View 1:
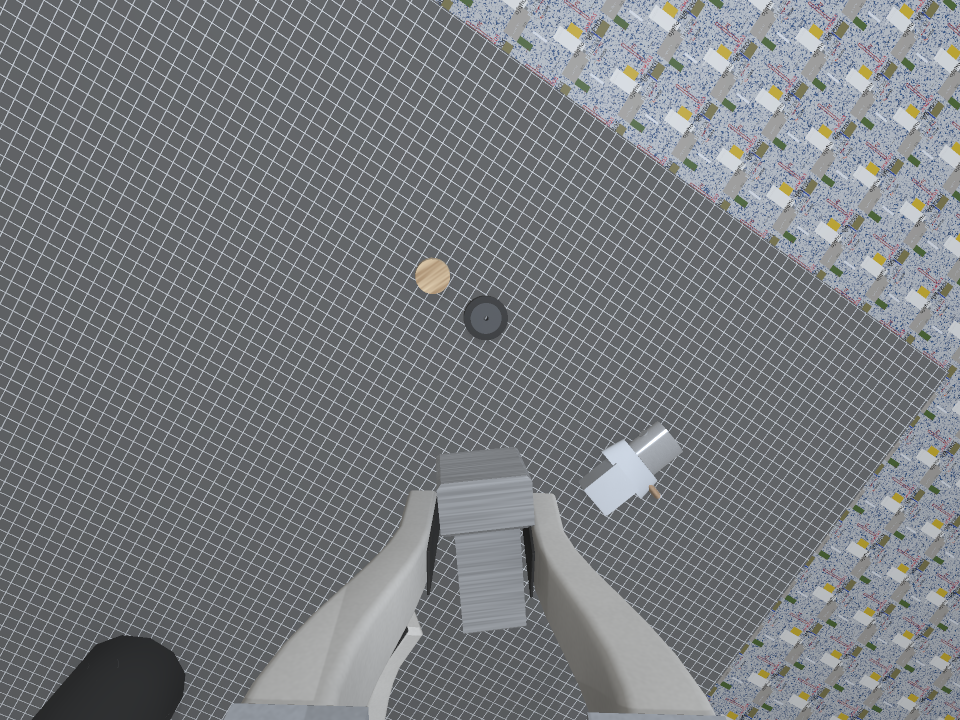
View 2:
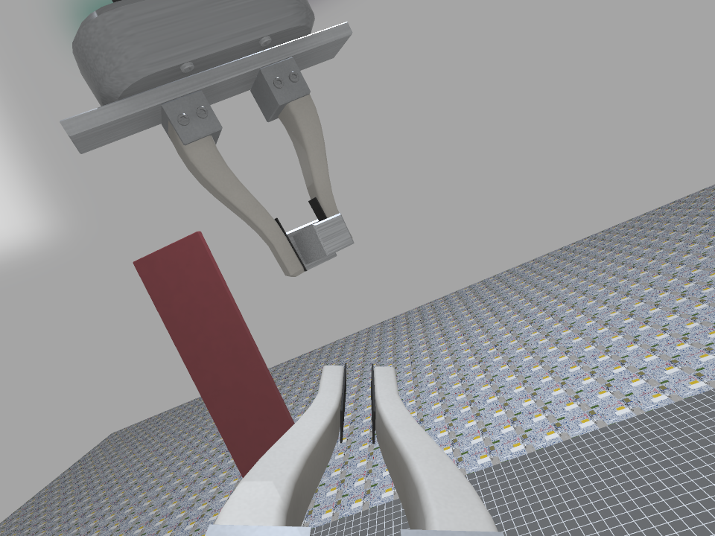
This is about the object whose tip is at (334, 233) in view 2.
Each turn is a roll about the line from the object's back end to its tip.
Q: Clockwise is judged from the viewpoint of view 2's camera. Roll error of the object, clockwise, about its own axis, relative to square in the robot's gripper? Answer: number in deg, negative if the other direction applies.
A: +6
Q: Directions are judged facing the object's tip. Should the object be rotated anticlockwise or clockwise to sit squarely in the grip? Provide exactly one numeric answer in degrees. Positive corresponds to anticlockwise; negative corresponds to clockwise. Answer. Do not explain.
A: +6
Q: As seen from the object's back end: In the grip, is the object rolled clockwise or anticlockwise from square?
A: anticlockwise
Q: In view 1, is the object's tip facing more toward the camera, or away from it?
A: away
